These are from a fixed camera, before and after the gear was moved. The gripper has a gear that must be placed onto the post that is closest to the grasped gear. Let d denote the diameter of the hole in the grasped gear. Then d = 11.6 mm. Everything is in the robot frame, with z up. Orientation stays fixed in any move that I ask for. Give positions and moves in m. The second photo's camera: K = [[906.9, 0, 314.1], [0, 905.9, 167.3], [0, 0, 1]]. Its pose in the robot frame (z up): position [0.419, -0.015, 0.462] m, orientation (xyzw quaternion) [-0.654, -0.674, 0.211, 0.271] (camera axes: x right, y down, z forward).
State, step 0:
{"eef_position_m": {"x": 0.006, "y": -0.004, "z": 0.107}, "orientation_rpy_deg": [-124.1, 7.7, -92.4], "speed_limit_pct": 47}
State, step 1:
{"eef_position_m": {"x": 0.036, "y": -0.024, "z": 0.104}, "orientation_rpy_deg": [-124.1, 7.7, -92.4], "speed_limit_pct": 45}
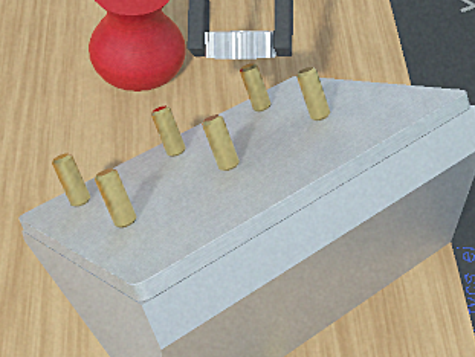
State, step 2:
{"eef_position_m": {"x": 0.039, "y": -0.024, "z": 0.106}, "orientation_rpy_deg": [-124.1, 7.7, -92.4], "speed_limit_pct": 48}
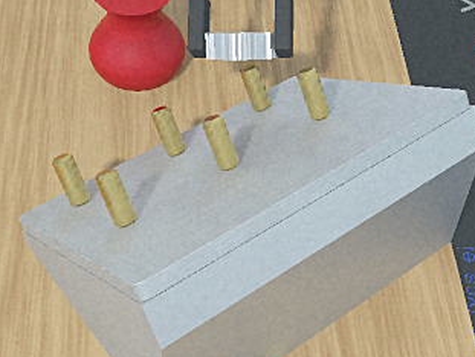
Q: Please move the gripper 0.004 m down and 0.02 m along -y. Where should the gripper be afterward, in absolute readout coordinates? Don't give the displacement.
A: {"x": 0.039, "y": -0.044, "z": 0.102}
